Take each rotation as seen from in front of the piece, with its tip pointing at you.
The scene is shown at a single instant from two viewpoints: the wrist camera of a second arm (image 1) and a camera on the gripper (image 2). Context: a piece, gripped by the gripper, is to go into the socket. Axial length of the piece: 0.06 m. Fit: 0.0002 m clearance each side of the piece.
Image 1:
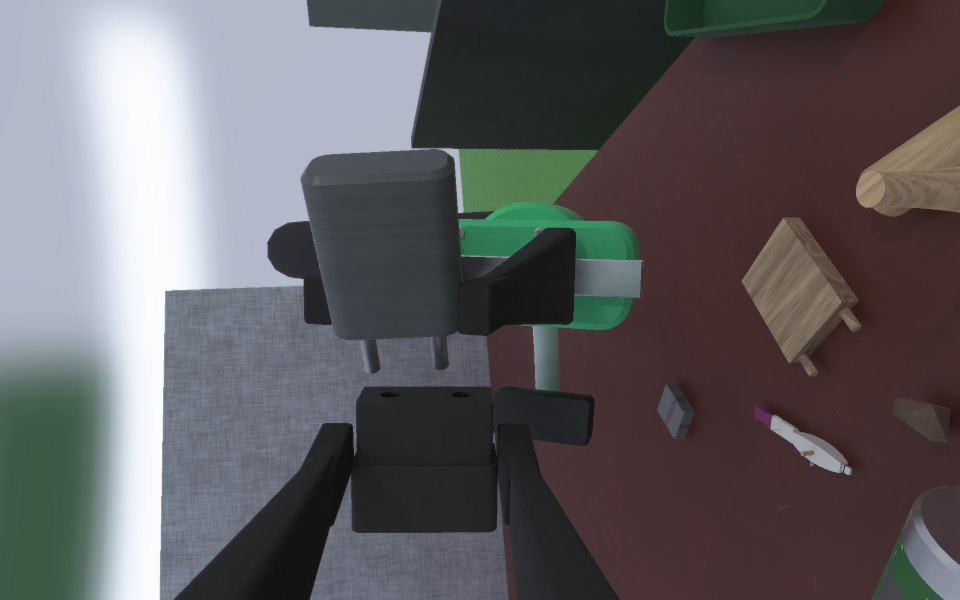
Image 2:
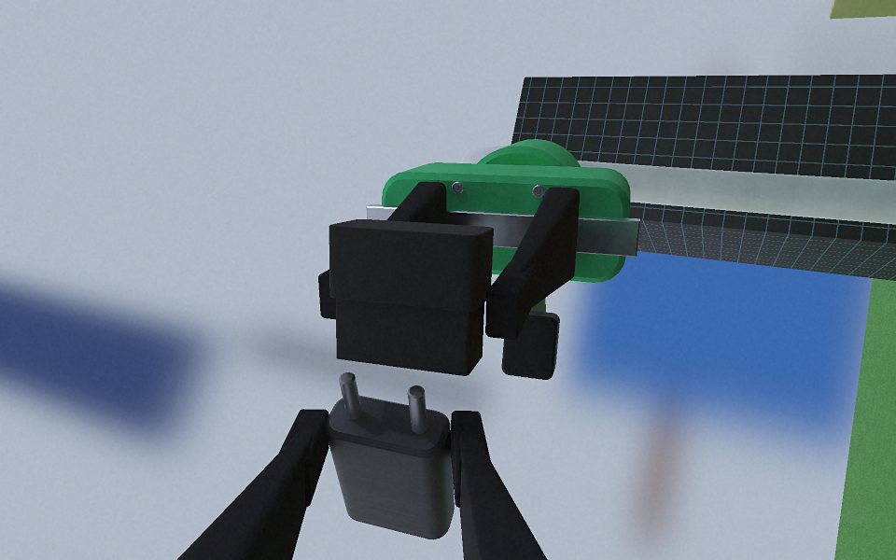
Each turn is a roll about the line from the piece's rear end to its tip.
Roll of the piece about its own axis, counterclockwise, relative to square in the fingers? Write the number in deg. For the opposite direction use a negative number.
-17

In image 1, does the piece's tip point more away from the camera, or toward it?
Away

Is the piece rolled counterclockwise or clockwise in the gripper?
Clockwise
